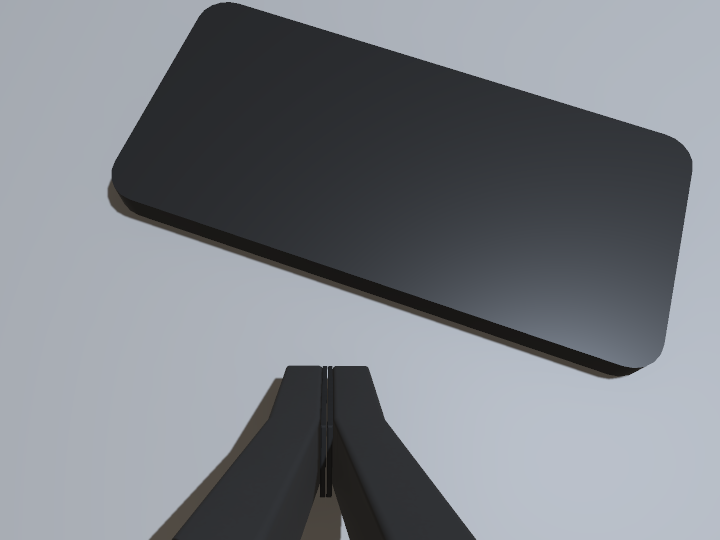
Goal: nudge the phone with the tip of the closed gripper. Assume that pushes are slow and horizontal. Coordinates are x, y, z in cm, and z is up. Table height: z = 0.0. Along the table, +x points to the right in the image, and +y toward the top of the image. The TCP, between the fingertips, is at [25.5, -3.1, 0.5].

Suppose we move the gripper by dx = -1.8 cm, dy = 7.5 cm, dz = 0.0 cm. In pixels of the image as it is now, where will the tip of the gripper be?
[271, 149]

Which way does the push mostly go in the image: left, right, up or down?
up

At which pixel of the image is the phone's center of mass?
[408, 174]

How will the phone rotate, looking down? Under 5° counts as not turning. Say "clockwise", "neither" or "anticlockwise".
clockwise

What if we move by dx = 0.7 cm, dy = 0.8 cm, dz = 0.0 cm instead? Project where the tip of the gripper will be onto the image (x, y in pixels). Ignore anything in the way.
[353, 367]
